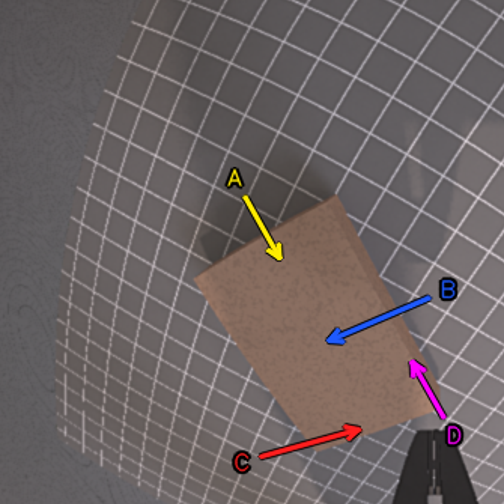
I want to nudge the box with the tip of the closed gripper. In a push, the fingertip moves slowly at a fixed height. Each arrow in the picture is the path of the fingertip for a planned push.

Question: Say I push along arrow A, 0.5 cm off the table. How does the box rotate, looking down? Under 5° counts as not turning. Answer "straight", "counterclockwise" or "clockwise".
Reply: straight
